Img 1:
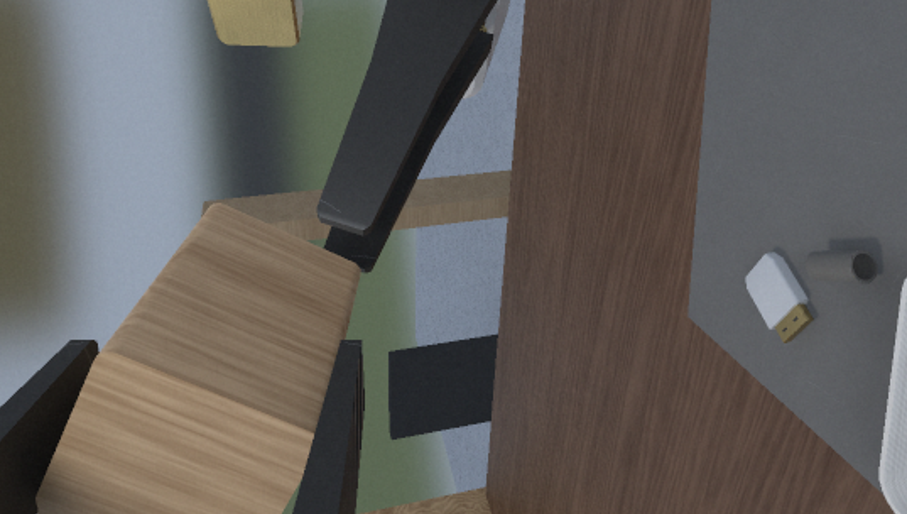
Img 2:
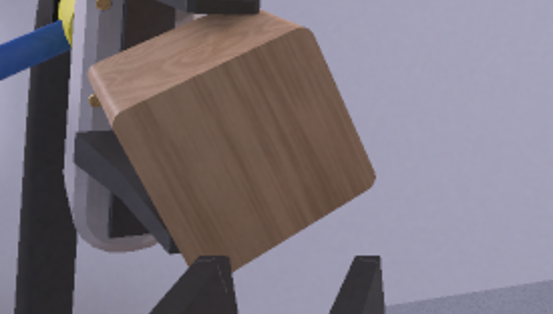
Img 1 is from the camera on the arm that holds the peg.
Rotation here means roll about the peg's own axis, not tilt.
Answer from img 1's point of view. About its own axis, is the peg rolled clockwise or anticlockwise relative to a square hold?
Clockwise
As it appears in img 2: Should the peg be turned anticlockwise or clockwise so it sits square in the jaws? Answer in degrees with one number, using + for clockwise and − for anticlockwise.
28
